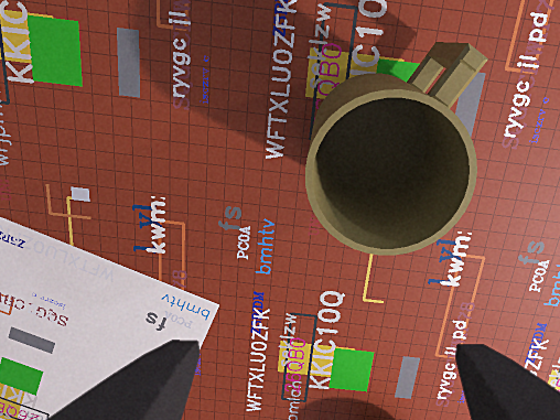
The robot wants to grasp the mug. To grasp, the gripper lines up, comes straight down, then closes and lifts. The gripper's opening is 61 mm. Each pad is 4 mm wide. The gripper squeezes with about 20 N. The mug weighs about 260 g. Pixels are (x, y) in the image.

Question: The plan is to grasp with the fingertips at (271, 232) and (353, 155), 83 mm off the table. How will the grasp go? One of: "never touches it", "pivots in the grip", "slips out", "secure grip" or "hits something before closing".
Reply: secure grip
